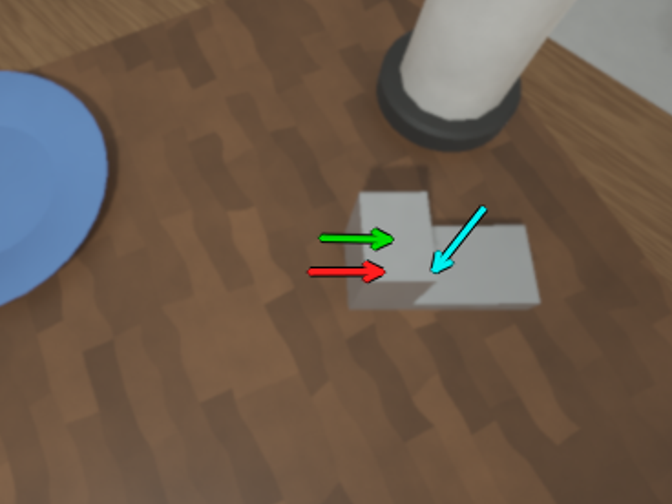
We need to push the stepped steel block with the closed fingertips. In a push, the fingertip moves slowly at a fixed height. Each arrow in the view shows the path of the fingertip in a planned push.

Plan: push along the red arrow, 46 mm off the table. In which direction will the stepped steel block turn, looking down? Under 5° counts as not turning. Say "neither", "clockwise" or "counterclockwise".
counterclockwise

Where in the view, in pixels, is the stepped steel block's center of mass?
[412, 259]

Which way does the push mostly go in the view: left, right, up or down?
right
